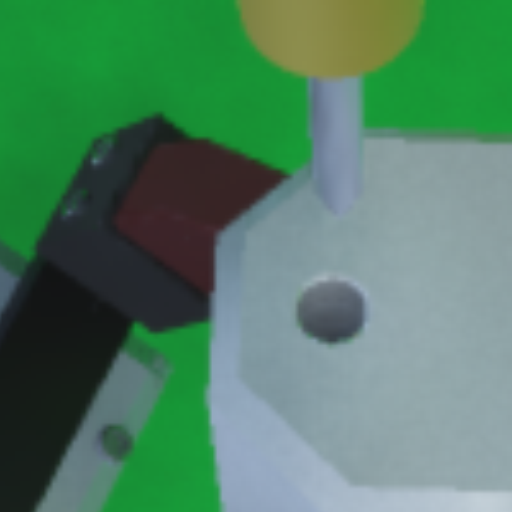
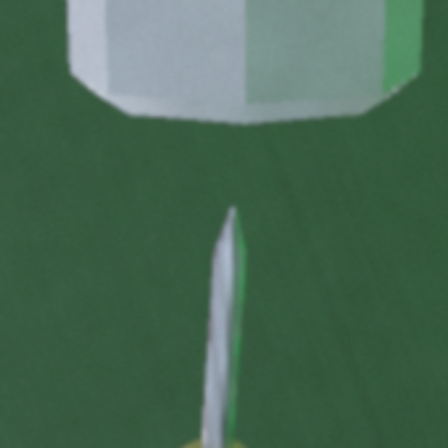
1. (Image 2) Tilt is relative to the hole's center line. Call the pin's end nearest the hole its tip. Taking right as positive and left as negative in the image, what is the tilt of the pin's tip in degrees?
4.0°

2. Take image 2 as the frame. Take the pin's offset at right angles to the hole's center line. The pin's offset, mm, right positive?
2.2 mm

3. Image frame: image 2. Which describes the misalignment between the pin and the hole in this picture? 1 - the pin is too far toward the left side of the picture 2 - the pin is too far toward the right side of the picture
2
